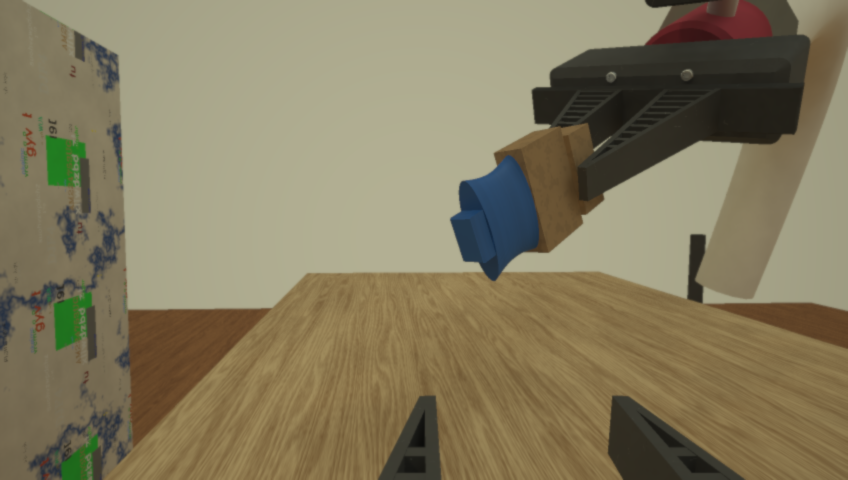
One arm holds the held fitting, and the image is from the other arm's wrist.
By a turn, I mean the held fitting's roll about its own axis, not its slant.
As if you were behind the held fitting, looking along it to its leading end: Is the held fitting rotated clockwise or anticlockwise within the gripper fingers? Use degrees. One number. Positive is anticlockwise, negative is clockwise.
-12.2
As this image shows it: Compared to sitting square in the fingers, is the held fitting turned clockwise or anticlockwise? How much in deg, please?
Anticlockwise, 12.2 degrees
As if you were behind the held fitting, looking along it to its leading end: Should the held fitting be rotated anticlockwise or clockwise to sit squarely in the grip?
Anticlockwise
